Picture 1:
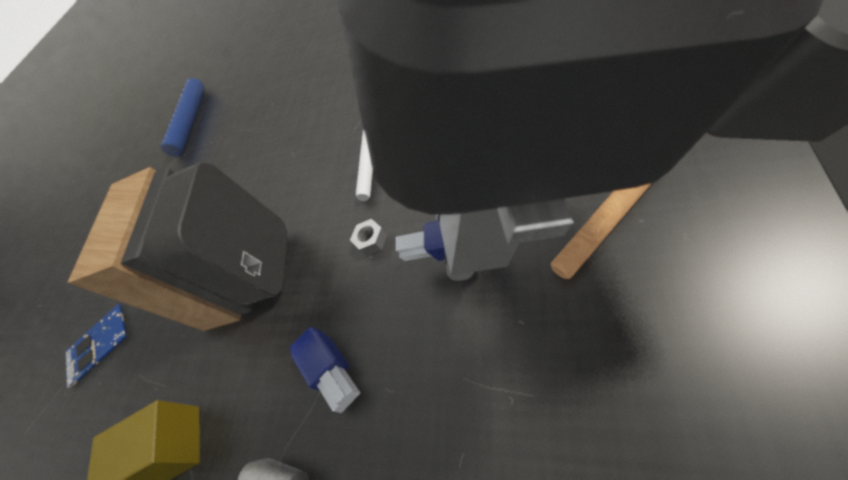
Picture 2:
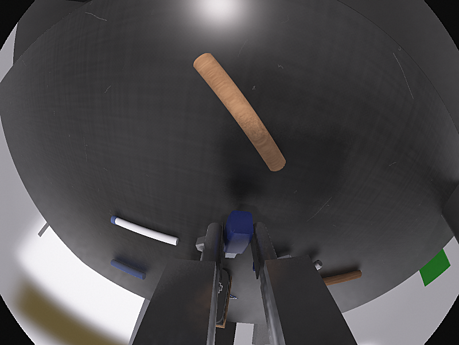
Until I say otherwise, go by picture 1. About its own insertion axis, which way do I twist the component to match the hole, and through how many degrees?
Clockwise, through 7.5 degrees.
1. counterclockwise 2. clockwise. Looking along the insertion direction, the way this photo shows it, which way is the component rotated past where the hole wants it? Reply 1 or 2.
1
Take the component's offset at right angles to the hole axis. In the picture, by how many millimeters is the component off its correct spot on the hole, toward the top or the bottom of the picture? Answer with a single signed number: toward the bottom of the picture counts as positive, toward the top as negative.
+15.4 mm
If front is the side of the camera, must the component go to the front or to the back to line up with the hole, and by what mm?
To the back, 2.8 mm.
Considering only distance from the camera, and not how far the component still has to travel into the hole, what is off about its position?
It is too close to the camera
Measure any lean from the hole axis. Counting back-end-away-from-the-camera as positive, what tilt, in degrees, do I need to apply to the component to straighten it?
9.9 degrees
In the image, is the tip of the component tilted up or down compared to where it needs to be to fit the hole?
up
